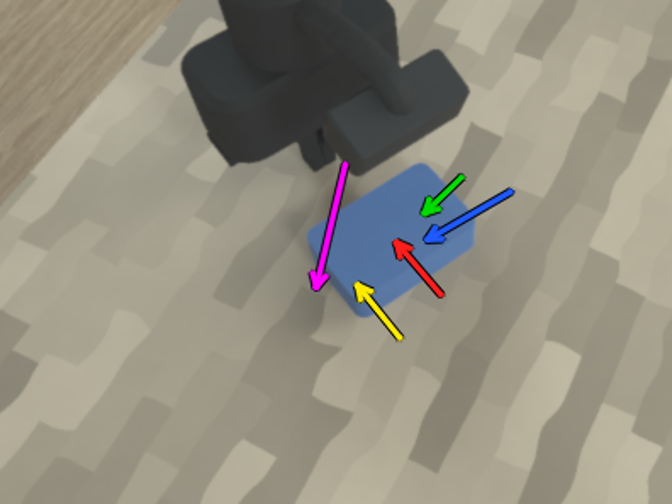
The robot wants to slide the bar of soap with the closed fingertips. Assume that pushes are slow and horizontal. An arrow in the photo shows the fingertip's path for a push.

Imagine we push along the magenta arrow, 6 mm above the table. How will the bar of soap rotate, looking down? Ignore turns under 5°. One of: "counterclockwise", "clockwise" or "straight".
counterclockwise
